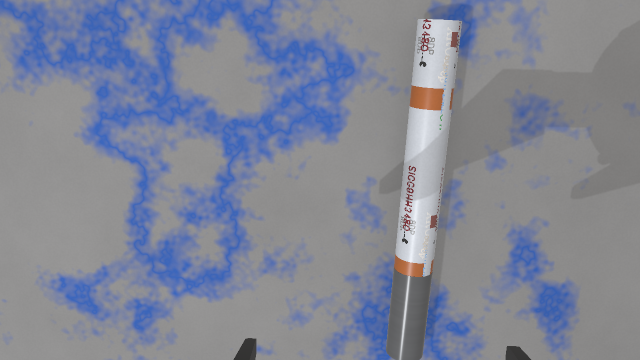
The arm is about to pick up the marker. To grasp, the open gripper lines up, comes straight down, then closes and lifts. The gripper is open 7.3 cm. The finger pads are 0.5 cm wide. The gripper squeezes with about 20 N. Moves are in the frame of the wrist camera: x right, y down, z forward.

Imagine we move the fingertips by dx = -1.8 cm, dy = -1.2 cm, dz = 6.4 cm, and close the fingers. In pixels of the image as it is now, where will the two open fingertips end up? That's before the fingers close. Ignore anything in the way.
[231, 268] and [408, 273]

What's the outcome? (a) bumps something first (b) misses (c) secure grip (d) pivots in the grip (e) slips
a
